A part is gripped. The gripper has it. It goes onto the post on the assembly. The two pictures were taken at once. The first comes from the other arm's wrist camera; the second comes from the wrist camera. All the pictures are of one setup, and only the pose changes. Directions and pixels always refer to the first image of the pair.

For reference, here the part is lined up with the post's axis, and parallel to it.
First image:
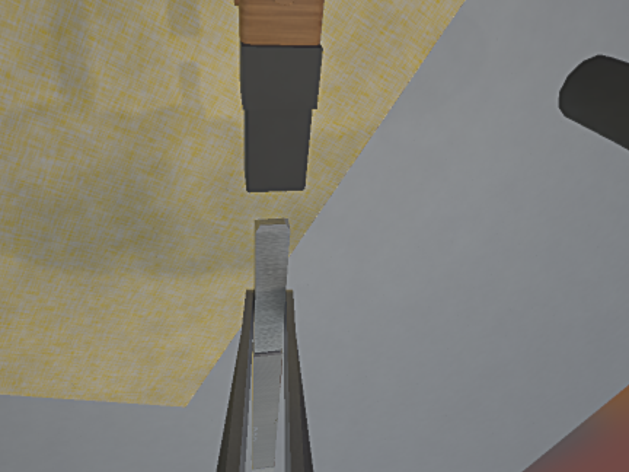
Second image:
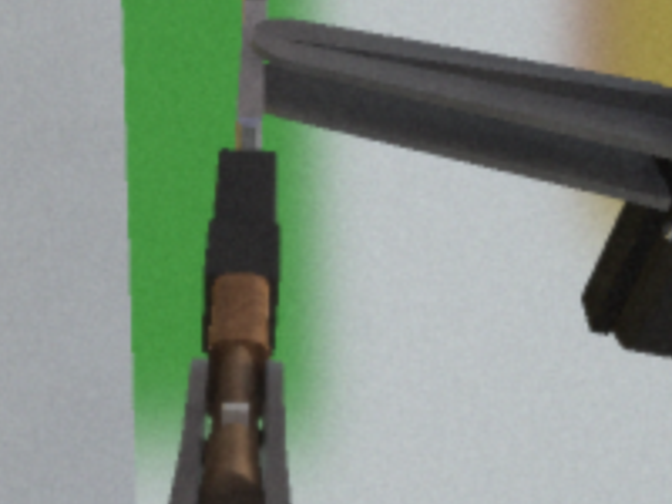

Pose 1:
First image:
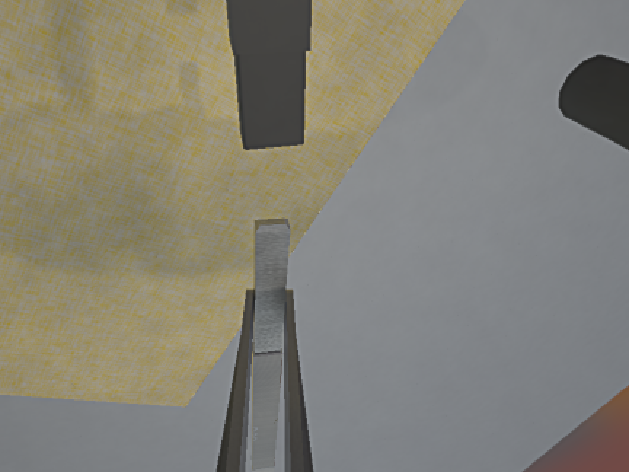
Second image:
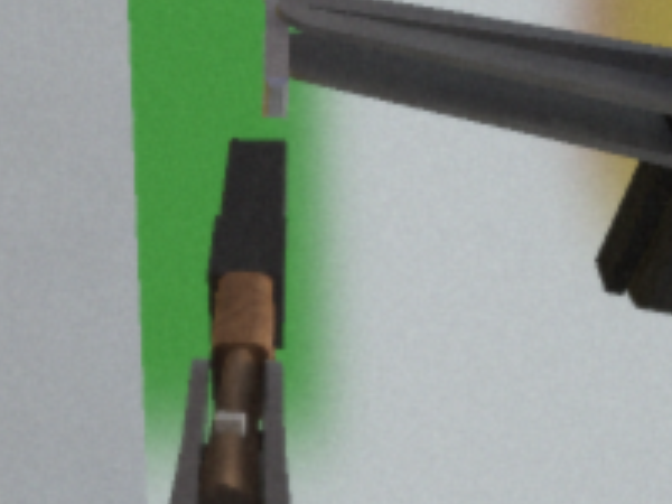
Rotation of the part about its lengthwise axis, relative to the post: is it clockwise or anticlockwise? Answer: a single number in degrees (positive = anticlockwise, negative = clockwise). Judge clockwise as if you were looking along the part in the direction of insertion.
2
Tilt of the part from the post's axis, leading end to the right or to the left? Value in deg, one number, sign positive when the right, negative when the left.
3
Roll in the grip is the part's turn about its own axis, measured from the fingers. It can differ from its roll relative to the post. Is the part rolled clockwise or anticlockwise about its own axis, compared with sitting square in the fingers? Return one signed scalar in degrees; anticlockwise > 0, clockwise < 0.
3
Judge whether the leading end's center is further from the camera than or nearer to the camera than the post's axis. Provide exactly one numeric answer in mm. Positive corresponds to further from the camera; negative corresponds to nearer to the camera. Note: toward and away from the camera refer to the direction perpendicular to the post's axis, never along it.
3.1
